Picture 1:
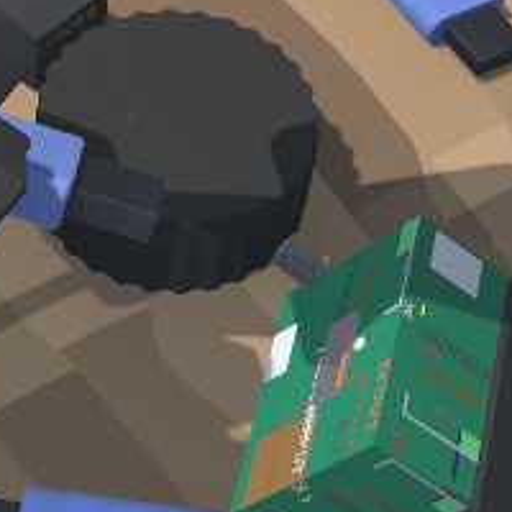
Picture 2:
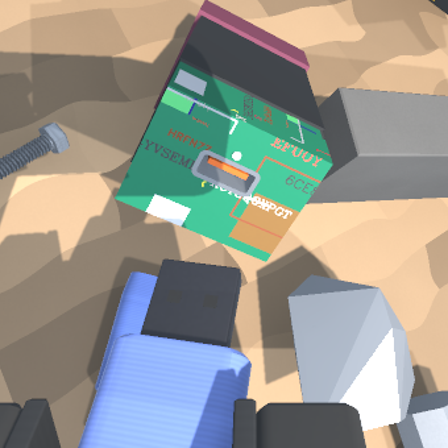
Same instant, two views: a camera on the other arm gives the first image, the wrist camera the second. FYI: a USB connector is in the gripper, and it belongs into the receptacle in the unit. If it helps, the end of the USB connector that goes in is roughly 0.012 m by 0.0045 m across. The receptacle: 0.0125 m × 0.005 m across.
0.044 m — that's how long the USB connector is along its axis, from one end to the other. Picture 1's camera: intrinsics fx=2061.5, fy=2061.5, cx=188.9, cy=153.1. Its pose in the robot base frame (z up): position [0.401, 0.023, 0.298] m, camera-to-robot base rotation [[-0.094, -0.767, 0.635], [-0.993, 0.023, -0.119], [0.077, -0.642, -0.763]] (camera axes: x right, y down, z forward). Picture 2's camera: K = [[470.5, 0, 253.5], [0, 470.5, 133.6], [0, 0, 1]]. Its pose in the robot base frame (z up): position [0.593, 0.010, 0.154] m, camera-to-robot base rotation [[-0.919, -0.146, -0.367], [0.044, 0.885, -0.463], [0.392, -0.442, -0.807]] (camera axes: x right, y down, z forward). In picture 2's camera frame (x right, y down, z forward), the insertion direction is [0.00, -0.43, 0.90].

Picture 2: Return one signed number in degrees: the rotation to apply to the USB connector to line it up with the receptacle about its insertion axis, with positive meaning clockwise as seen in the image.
28

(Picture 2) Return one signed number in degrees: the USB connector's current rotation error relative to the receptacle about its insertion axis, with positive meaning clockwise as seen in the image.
-28

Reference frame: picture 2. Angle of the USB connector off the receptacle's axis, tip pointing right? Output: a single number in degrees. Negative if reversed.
+6

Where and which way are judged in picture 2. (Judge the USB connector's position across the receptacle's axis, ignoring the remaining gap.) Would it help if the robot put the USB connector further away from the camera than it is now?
Yes

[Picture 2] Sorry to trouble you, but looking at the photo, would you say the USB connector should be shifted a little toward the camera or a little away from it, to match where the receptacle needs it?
away

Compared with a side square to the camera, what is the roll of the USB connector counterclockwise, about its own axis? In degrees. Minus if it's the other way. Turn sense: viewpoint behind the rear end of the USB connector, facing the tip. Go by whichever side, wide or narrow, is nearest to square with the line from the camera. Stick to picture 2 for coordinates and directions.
+12

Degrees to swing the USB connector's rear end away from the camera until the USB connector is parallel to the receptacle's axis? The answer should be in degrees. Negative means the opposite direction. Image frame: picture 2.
-22

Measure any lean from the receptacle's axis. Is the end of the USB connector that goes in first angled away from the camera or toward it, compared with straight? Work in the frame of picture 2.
toward
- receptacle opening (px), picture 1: (336, 358)
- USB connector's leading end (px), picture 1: (157, 211)
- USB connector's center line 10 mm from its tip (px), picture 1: (85, 188)
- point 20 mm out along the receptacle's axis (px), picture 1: (225, 283)
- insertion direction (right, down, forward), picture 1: [0.77, 0.54, 0.34]
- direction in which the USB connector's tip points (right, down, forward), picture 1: [0.95, 0.30, 0.06]
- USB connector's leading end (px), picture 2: (203, 269)
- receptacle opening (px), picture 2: (226, 174)
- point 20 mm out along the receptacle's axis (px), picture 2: (220, 229)
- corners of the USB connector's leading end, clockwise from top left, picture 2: (163, 257), (240, 267), (242, 281), (167, 271)
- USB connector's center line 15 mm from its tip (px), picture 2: (177, 373)
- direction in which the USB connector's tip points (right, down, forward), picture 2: [0.15, -0.72, 0.68]
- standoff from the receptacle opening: 33.7 mm
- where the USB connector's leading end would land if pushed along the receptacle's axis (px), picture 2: (218, 163)
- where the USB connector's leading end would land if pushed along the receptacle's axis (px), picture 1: (346, 339)

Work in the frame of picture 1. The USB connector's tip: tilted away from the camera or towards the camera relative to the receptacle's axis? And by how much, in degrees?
16 degrees towards

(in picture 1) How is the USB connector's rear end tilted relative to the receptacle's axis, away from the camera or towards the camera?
away
